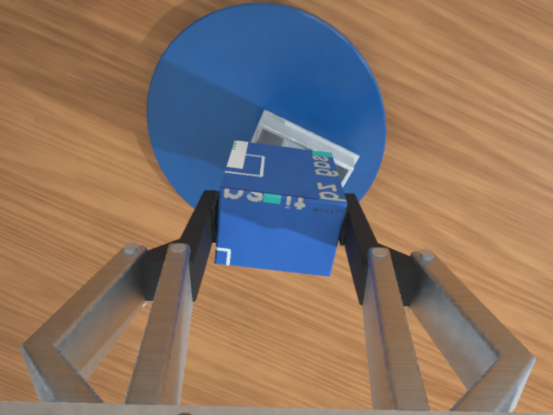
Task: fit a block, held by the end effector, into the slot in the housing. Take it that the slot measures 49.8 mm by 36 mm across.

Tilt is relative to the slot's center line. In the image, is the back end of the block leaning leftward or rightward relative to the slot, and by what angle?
Rightward, 8°

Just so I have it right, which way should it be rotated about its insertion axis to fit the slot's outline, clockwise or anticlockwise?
Clockwise

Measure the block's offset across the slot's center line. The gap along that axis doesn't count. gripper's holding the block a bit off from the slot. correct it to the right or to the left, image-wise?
to the right

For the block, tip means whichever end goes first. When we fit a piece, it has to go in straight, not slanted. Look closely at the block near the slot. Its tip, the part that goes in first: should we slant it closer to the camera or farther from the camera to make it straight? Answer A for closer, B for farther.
A

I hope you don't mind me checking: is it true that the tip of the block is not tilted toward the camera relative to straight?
Yes

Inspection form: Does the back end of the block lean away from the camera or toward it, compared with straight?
The back end leans 5° toward the camera.

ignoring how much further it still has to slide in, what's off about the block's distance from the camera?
it's too close

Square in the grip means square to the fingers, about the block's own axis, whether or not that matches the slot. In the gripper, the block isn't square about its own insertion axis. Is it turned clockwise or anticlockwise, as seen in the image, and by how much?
clockwise, 6°

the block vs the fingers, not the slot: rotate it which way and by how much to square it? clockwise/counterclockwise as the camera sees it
counterclockwise, 6°

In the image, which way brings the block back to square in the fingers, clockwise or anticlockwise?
anticlockwise
